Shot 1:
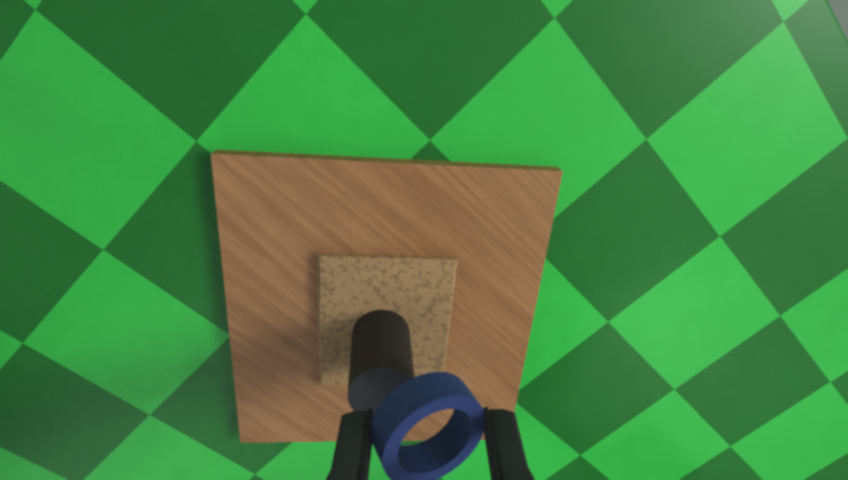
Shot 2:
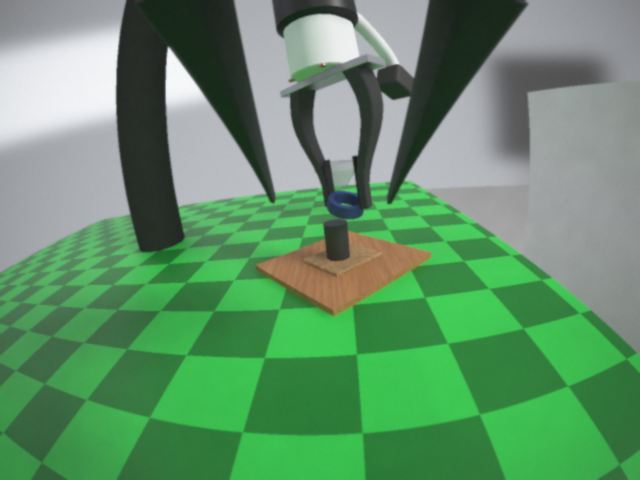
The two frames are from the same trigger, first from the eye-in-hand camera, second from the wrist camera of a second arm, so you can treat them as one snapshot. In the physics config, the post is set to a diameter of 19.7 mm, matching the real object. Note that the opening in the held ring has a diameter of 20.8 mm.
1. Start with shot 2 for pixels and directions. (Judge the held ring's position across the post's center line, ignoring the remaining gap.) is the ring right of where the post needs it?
yes
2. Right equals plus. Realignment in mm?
-9.0 mm
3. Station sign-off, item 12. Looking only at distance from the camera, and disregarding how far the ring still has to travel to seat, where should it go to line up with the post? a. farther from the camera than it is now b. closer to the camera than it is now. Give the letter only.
a
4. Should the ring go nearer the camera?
No
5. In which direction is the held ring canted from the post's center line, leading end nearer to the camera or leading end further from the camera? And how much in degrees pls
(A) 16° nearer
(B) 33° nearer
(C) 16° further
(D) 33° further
C
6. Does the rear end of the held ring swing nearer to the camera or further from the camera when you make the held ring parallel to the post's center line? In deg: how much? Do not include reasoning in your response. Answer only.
16° further
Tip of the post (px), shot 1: [382, 395]
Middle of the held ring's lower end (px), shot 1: [420, 415]
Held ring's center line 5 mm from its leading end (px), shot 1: [428, 428]
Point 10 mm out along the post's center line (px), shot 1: [382, 421]
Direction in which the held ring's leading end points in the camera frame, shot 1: [-0.41, -0.41, 0.81]
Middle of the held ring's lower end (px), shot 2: [345, 210]
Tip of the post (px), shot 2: [335, 222]
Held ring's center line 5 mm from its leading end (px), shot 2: [346, 204]
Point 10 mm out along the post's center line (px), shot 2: [334, 210]
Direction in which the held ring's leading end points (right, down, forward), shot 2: [-0.10, 0.81, 0.58]
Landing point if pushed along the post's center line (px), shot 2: [346, 223]
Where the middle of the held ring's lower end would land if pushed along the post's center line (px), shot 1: [417, 386]
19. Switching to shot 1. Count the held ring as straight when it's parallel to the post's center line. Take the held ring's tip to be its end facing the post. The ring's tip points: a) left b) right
a
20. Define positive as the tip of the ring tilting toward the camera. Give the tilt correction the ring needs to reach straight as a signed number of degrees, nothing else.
-3
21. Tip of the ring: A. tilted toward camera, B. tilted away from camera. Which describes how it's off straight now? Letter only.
A
